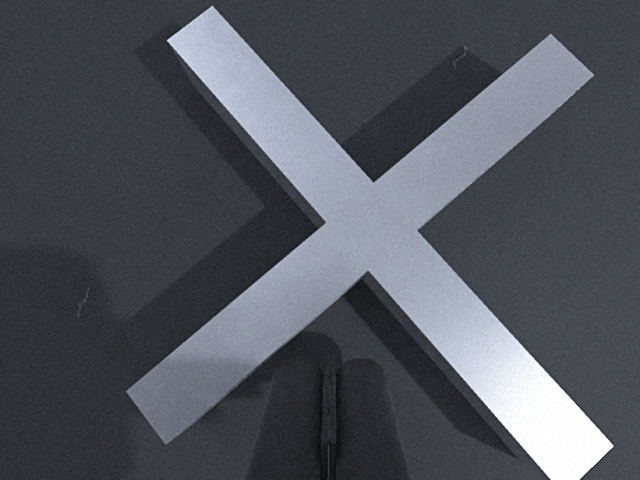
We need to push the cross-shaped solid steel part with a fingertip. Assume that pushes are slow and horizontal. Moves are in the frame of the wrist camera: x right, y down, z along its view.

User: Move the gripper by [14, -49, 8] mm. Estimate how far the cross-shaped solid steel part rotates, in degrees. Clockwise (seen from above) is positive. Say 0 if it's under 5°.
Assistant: 0

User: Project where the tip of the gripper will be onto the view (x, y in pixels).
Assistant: [377, 195]

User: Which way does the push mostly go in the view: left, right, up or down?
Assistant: up
